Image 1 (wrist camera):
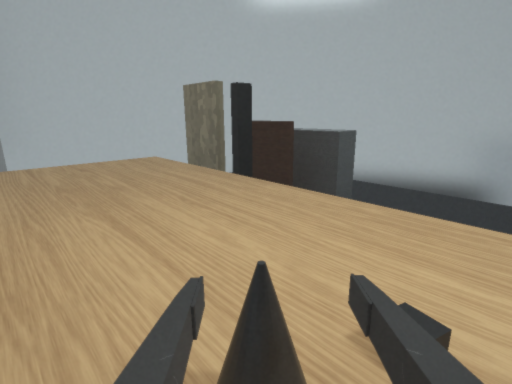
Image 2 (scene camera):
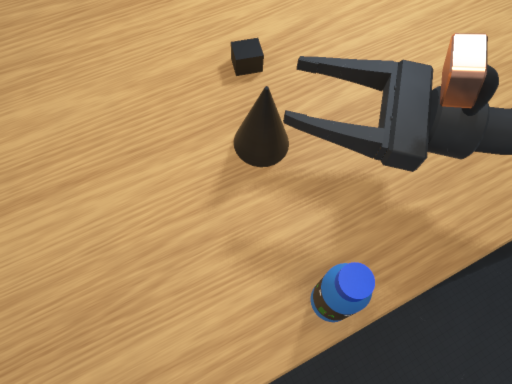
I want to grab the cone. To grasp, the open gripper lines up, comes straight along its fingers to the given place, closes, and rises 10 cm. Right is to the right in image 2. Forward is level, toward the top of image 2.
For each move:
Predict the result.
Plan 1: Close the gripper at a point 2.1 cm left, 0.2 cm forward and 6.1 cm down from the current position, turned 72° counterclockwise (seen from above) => It's held firmly, and lifts cleanly.
